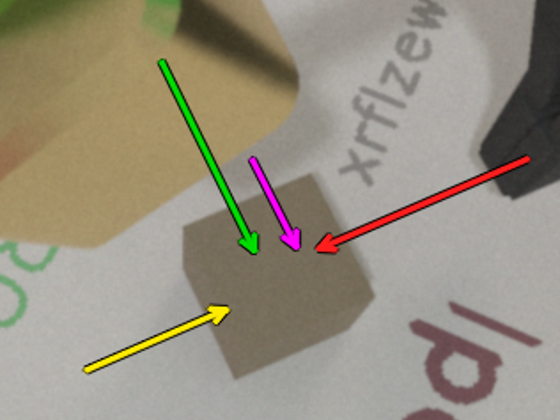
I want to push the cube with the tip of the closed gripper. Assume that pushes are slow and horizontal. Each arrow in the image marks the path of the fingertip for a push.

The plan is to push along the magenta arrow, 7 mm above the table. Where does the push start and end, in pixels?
From (252, 159) to (296, 246)

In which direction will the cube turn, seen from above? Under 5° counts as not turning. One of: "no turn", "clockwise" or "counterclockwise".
clockwise
